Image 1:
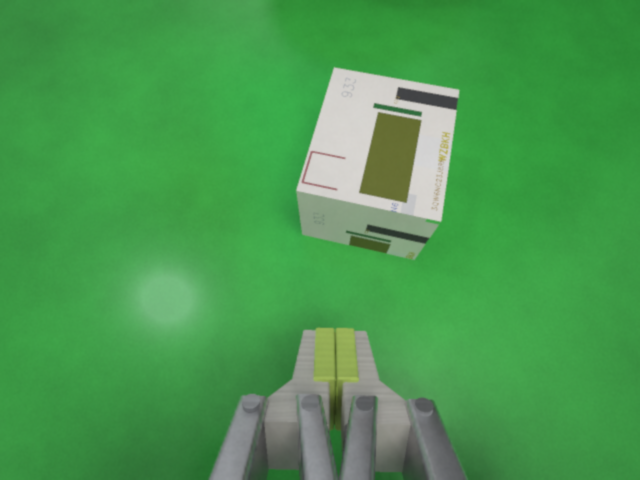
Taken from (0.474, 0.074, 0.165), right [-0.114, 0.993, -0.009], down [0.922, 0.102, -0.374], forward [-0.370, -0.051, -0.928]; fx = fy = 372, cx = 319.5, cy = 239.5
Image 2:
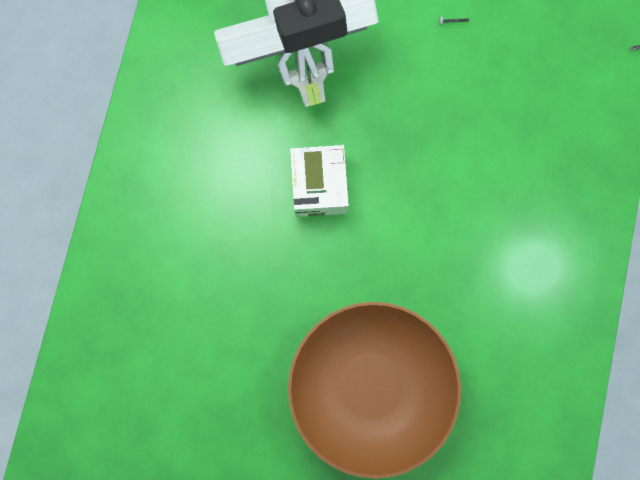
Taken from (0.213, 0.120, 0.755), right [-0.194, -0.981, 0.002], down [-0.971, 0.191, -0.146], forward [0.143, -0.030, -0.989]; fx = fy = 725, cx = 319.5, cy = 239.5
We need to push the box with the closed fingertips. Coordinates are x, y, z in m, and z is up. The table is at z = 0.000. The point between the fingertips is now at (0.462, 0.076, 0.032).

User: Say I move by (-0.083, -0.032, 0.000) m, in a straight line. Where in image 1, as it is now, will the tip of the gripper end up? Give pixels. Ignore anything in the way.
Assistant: (278, 145)

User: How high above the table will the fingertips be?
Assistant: 0.032 m

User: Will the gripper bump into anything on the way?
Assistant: Yes.

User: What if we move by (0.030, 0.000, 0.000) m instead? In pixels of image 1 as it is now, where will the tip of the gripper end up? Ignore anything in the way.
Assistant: (324, 449)

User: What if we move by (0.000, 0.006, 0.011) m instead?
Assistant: (354, 350)

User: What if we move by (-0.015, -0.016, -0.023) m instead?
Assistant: (298, 315)

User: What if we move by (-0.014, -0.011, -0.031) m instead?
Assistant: (309, 324)

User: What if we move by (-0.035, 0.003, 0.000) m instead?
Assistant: (351, 259)

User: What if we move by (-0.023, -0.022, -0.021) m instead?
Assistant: (285, 295)

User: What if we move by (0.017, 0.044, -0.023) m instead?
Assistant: (444, 419)
